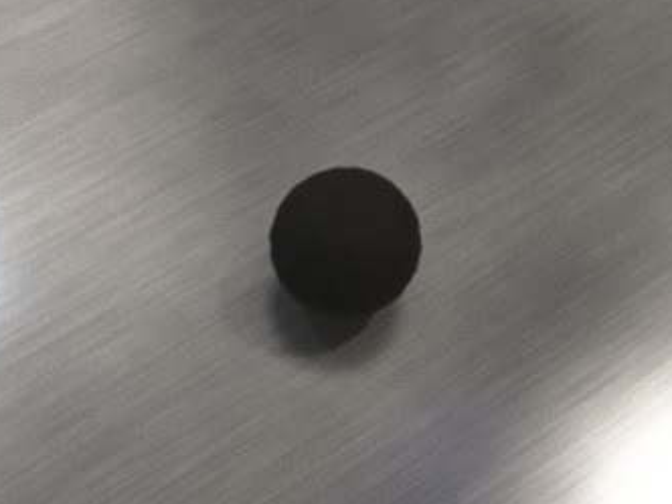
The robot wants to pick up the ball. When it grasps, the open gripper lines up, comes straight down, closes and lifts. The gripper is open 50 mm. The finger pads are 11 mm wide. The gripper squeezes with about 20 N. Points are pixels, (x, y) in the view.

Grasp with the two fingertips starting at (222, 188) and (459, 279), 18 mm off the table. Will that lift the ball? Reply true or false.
true
